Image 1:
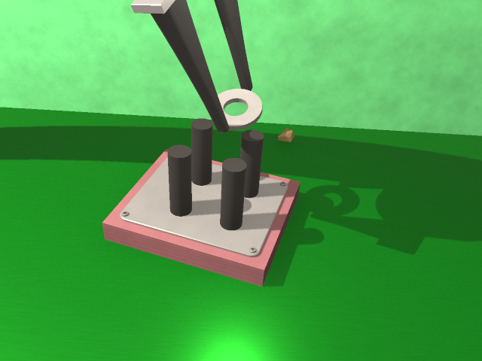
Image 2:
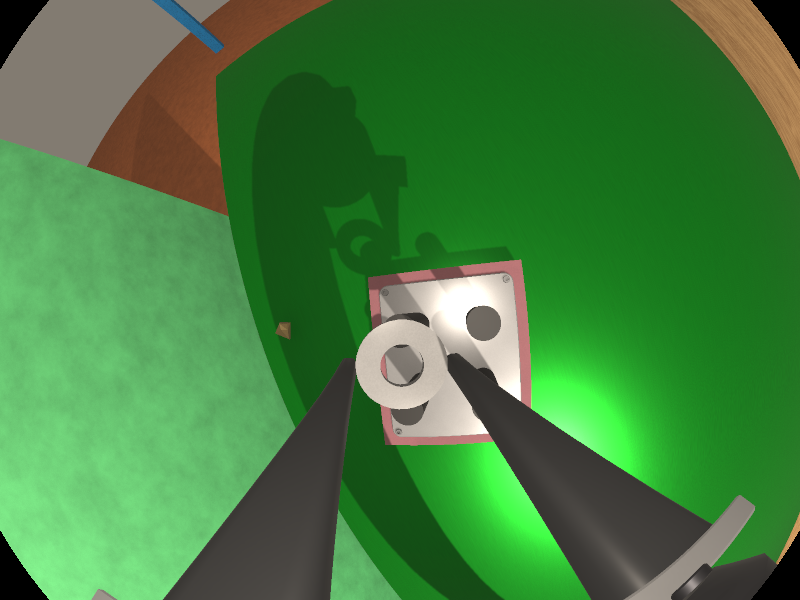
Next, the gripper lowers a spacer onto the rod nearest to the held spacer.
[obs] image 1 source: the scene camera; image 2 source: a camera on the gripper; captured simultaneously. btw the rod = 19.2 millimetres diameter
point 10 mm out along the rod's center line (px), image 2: (395, 332)
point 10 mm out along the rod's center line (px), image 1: (253, 125)
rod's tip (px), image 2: (399, 331)
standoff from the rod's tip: 23 mm
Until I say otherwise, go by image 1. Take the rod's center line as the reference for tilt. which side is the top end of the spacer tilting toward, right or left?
left
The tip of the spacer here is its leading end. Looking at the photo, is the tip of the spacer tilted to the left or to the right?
To the right.
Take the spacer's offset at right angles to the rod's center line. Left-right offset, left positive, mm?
15 mm
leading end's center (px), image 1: (236, 110)
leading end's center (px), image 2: (401, 363)
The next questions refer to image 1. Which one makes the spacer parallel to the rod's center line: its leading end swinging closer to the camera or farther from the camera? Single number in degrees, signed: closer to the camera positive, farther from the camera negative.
16
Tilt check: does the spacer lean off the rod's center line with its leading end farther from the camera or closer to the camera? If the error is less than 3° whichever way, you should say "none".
farther
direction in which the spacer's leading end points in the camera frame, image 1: [0.09, 0.60, 0.80]
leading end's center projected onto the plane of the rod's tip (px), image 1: (234, 134)
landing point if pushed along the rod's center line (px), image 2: (410, 356)
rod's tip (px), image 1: (252, 135)
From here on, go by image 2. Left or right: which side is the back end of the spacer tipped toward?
Right
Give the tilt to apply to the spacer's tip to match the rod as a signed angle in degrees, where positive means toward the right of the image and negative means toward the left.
+18°
